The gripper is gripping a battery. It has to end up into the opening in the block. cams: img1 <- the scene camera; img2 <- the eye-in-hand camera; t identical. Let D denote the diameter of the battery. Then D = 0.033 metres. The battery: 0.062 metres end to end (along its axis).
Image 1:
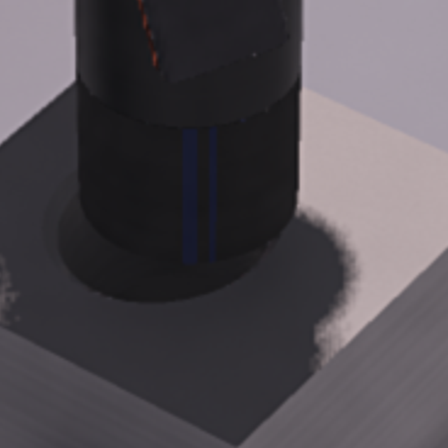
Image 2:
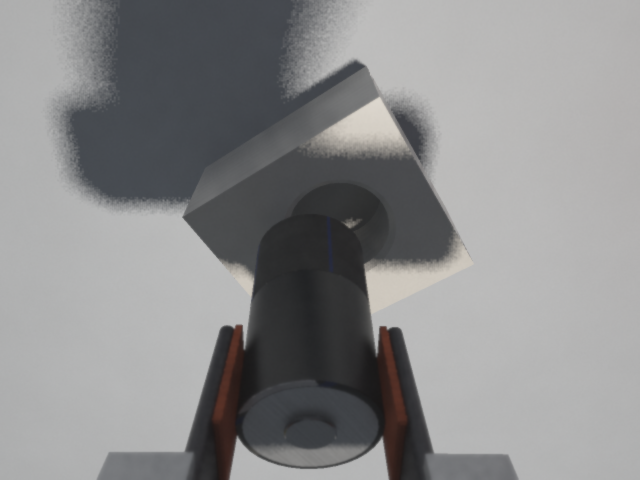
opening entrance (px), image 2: (339, 231)
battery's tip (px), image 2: (310, 256)
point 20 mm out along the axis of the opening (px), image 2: (342, 264)
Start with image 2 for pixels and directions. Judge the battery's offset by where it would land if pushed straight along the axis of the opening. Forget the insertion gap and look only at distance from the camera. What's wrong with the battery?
Too far from the camera.
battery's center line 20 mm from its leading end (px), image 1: (189, 89)
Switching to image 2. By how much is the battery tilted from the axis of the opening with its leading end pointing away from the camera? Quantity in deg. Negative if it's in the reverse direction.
-6
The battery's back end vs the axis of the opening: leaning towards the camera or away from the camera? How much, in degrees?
away, 6°
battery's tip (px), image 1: (189, 194)
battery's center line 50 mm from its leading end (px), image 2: (310, 388)
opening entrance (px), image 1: (164, 218)
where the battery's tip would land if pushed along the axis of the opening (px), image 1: (197, 253)
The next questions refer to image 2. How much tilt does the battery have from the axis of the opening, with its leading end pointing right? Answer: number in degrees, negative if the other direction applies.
0
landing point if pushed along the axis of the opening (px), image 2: (310, 237)
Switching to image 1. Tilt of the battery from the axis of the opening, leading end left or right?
left
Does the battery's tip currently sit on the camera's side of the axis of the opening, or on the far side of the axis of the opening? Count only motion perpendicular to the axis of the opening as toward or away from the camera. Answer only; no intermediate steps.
camera's side
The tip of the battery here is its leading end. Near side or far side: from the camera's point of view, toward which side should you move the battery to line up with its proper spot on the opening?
Far side
